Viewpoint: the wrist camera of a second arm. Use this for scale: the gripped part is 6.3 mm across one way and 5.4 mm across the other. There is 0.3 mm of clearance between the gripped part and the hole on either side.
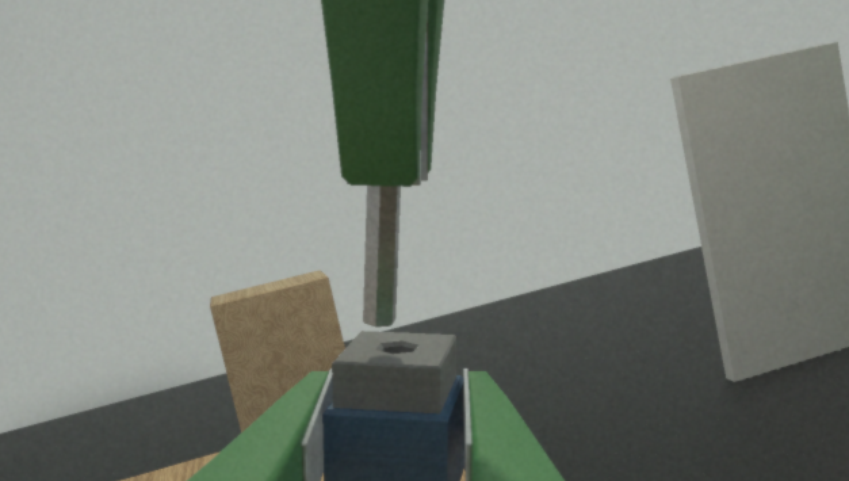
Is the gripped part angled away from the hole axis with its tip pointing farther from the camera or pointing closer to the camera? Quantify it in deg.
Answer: Farther, 4 degrees
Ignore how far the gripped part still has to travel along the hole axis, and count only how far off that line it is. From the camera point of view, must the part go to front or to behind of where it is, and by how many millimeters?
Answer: To behind, 1 mm
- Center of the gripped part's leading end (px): (379, 322)
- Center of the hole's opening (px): (397, 347)
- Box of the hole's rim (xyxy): [380, 342, 414, 352]
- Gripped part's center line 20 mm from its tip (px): (383, 215)
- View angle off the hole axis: 73 degrees
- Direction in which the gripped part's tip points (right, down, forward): [-0.05, 0.97, 0.23]
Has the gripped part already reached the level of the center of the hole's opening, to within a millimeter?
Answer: No
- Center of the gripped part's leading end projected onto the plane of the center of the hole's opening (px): (379, 349)
